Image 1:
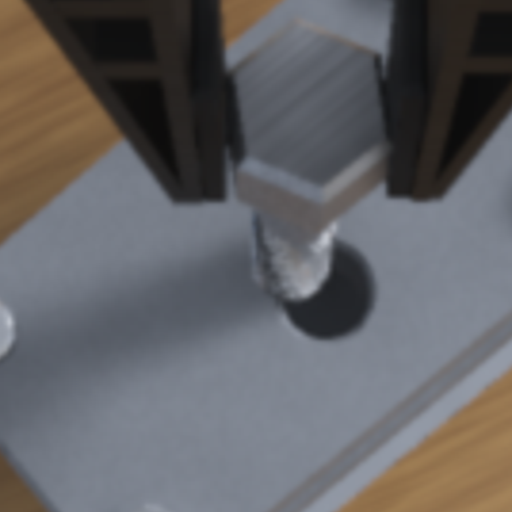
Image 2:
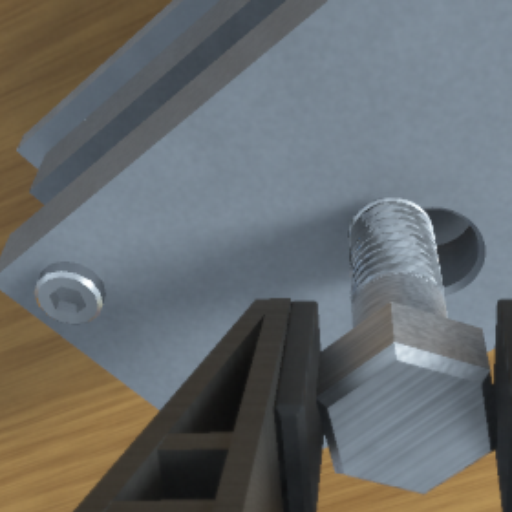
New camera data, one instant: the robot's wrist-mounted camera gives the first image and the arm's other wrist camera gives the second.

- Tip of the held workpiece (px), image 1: (289, 262)
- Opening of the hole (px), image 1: (325, 291)
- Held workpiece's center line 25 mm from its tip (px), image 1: (307, 128)
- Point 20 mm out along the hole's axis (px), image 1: (332, 217)
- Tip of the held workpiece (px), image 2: (391, 233)
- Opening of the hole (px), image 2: (430, 254)
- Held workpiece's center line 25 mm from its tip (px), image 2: (408, 401)
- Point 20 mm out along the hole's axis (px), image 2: (435, 399)
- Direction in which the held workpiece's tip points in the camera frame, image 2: [-0.06, -0.64, 0.77]
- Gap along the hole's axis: 0.5 mm
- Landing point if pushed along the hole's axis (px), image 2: (391, 230)
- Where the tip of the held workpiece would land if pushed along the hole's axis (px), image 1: (289, 264)
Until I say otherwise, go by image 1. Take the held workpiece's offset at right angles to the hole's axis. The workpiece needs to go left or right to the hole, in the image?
Right
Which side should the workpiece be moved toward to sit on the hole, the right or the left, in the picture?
right
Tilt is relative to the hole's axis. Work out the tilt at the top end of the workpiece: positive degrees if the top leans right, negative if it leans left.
+3°
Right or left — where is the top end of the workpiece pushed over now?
It is pushed over to the right.
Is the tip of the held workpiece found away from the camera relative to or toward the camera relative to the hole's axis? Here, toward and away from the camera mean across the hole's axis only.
Away
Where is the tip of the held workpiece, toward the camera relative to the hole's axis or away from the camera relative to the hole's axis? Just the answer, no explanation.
Away
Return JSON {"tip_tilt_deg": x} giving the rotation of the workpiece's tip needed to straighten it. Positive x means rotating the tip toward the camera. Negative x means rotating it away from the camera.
{"tip_tilt_deg": -5}
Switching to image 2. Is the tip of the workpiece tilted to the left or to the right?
The tip is tilted to the left.
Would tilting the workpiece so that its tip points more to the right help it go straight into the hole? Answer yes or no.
yes
